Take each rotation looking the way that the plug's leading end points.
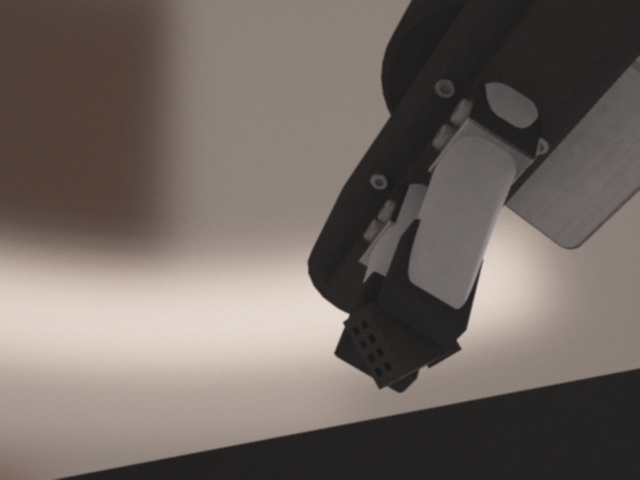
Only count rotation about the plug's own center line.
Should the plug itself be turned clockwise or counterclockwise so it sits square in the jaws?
Clockwise
